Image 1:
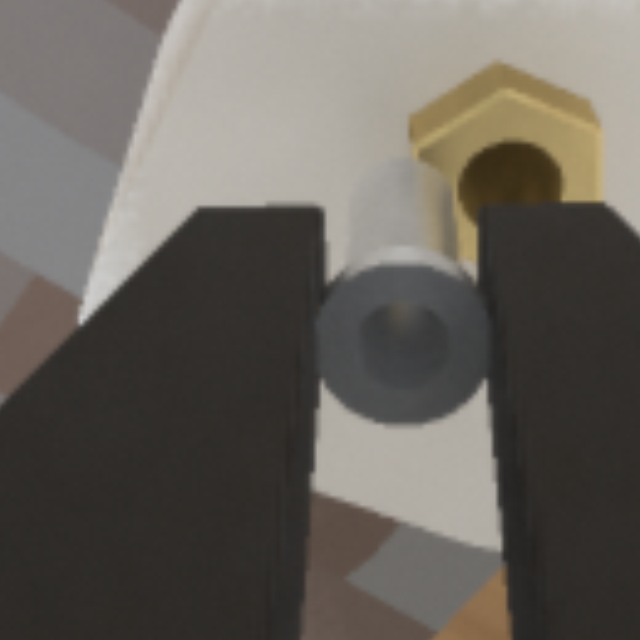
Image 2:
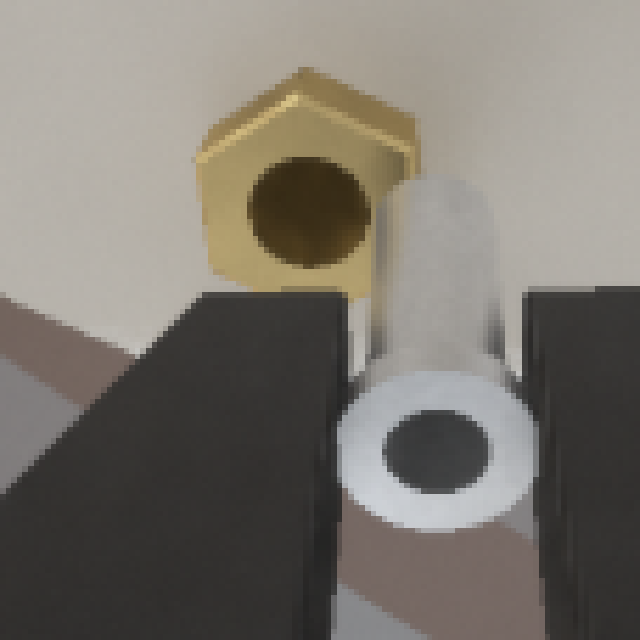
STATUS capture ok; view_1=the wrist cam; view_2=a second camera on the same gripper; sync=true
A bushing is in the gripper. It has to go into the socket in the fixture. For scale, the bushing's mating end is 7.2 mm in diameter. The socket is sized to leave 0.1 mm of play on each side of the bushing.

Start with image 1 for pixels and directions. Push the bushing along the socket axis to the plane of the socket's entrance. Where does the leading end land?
(400, 193)
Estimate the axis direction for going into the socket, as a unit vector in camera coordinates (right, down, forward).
[-0.05, -0.38, 0.93]
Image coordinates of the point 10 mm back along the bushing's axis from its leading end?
(402, 269)
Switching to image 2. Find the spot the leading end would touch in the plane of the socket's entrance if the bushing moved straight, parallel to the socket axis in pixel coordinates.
(436, 213)
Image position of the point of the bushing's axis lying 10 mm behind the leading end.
(436, 329)
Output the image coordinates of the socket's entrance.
(308, 213)
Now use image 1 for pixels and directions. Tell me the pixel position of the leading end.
(401, 207)
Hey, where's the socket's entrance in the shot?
(510, 188)
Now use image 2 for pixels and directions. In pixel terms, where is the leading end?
(435, 227)
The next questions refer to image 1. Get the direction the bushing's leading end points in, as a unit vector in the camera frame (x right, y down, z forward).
[0.00, -0.26, 0.97]
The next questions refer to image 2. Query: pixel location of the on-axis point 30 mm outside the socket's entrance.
(219, 519)
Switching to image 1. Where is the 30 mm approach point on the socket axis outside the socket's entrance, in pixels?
(591, 482)
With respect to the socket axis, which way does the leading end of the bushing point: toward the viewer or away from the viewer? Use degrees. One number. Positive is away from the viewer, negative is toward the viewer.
7.4
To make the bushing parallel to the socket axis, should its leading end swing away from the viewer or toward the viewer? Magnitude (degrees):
Toward, 7.4°
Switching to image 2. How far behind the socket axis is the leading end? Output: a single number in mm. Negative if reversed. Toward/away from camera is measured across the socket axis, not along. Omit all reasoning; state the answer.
-2
